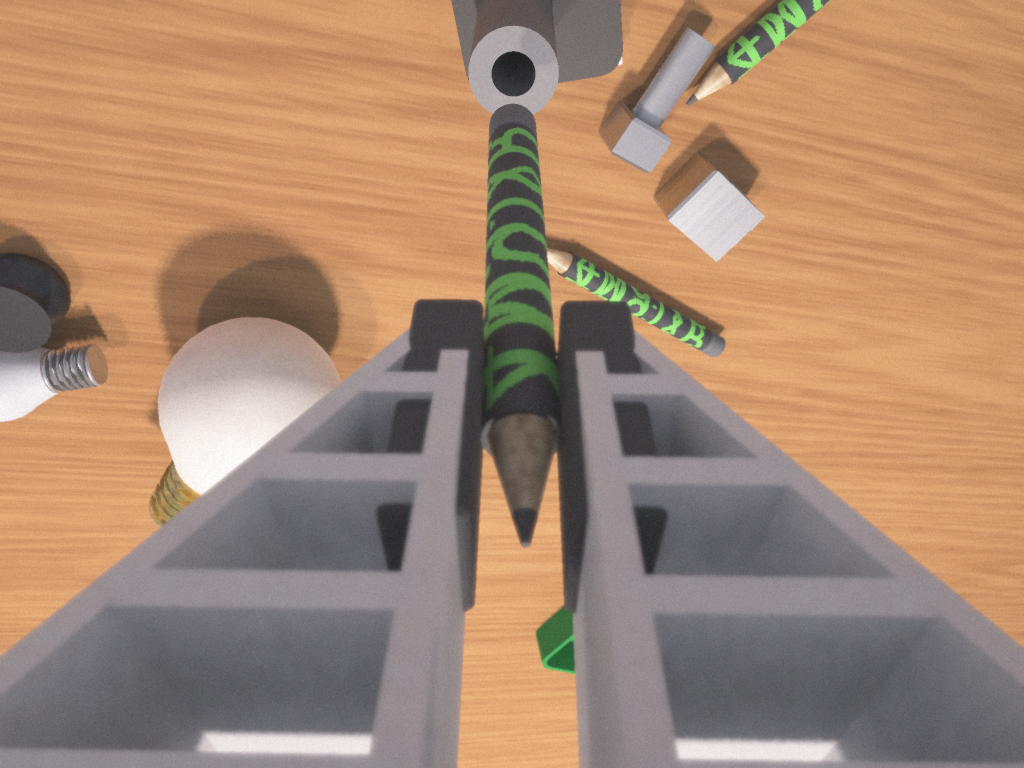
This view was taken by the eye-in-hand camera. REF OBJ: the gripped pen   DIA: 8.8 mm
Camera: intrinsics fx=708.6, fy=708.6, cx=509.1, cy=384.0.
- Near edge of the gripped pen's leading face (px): (512, 106)

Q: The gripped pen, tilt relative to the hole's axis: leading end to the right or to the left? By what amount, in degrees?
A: Left, 1°
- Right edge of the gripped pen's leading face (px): (530, 125)

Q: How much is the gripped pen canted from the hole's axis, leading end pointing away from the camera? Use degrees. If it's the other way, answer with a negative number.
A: 0
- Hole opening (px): (513, 74)

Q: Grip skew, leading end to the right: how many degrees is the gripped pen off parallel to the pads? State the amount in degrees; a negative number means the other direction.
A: -1

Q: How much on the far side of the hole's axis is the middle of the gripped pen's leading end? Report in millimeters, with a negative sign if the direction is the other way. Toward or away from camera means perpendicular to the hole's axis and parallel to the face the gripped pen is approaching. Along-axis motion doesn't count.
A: 1

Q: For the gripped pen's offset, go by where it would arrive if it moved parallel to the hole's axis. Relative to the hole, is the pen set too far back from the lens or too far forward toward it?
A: Too far back from the lens, 1 mm.
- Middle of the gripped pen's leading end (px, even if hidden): (512, 124)
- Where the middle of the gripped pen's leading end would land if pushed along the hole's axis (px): (513, 78)
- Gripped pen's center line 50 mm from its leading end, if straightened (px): (508, 277)
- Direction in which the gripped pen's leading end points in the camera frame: [-0.01, -0.69, 0.73]
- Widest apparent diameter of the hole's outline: 45 px
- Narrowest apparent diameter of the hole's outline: 44 px
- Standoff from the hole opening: 24 mm
